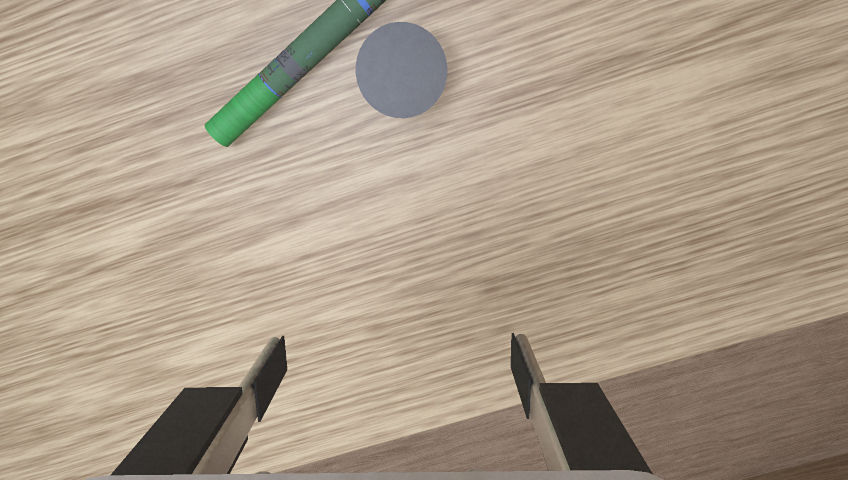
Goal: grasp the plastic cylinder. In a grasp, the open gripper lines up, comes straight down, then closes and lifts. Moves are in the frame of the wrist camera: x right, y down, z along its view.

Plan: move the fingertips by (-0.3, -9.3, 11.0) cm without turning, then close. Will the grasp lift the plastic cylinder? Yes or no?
No
